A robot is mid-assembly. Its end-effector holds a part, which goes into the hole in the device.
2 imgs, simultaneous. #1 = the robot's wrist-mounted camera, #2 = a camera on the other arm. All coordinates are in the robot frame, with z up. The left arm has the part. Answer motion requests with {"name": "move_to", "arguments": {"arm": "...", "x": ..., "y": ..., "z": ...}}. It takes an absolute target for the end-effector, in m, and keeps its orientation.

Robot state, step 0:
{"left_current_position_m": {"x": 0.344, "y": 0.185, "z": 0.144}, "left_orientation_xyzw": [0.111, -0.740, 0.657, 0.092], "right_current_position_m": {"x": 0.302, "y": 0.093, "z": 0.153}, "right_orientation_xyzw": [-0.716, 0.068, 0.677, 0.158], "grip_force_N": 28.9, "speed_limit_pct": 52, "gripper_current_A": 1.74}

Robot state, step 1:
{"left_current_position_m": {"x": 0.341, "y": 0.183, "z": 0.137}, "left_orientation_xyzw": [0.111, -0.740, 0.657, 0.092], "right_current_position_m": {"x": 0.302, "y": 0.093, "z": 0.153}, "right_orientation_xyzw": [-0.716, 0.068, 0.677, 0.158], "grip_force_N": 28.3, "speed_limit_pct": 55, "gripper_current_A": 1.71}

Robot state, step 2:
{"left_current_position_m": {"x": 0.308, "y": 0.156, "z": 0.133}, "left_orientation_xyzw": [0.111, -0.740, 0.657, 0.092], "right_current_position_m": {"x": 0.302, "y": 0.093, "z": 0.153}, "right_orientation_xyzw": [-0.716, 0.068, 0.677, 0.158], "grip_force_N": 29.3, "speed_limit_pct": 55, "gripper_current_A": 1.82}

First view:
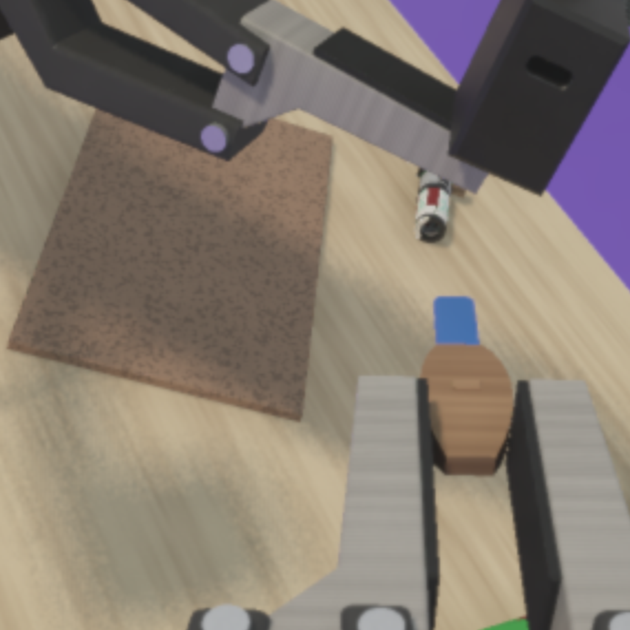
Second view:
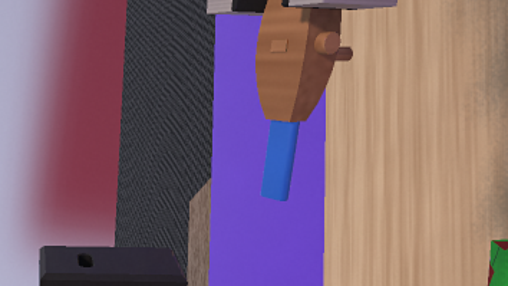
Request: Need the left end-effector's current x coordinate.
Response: 0.308
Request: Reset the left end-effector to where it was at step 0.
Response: {"name": "move_to", "arguments": {"arm": "left", "x": 0.344, "y": 0.185, "z": 0.144}}
